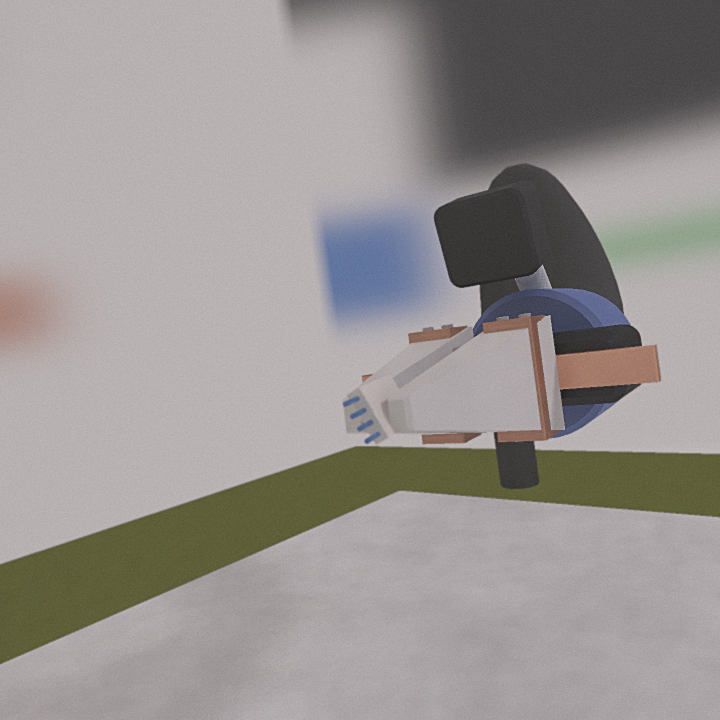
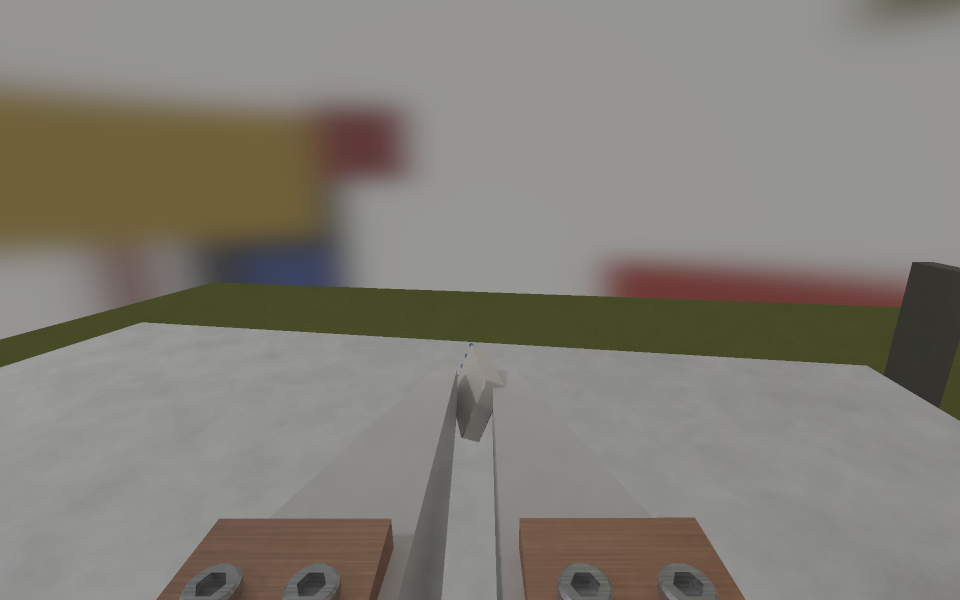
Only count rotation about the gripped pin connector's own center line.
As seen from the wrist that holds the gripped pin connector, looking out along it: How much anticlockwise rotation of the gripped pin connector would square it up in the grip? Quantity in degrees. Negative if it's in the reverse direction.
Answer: 23
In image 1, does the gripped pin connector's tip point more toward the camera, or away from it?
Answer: toward
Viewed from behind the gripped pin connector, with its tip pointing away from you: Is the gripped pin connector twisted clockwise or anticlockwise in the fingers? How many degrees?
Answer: 23 degrees clockwise
